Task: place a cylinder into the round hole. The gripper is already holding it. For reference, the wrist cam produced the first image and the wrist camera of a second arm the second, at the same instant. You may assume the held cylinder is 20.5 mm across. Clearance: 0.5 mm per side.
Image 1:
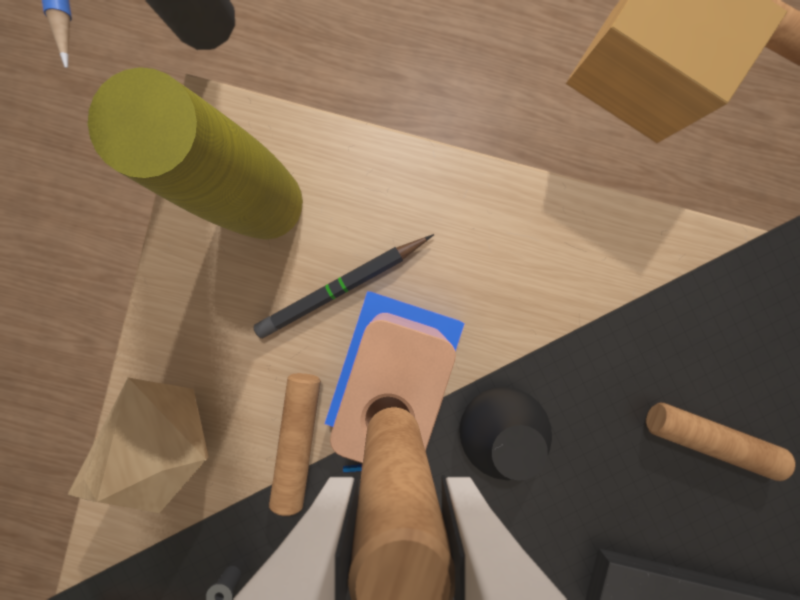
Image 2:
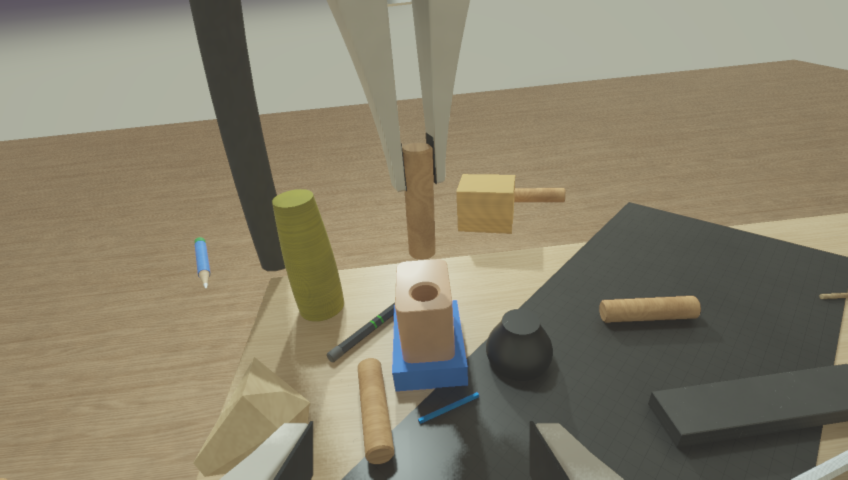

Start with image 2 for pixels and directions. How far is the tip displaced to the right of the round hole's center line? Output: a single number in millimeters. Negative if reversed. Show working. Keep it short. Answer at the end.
Tip at [422, 253], round hole at [424, 291]
Gap along the axis ≈ 32.0 mm
Pushed straight in, it lands at [425, 286]
Its miss has a component of 1.6 px to the right
Scale that way ≈ 1.25 px/mm
Offset = 1.6 / 1.25 = 1.3 mm
So: 1.3

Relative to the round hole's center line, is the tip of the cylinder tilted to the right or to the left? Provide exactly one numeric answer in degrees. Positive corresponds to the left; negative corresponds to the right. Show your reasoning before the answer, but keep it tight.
Tip at [422, 253]
50 mm back along its center line: [419, 193]
If it were straight, that would be at [416, 194]
The difference has a component of 2.6 px to the right
At about 1.43 px/mm, that's 2.6 / 1.43 = 1.8 mm
Its back end leans asin(1.8 / 50) = 2° that way, so its tip points to the left
So: 2

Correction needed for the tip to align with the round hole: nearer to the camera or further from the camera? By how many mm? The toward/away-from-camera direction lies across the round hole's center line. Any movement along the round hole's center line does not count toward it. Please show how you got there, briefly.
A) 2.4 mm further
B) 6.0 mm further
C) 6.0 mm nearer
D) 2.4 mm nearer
Image 2: tip at [422, 253], round hole at [424, 291]
Image 1: tip at [393, 432], round hole at [387, 420]
Let g be the gap along the axis, d the offset away from image 2's camera, and s the offset to the right in image 2
s ≈ 1.3 mm
In image 2 it looks 28.8 mm out along the axis: 0.78 g + 0.63 d = 28.8
In image 1 it looks 4.3 mm out along the axis: 0.3 g - 0.93 d + 0.19 s = 4.3
Solving: g = 32.1 mm, d = 6.0 mm
So: C
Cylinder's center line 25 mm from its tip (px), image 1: [394, 459]
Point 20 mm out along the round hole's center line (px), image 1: [386, 436]
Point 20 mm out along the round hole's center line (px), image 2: [422, 270]
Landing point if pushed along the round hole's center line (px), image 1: [394, 409]
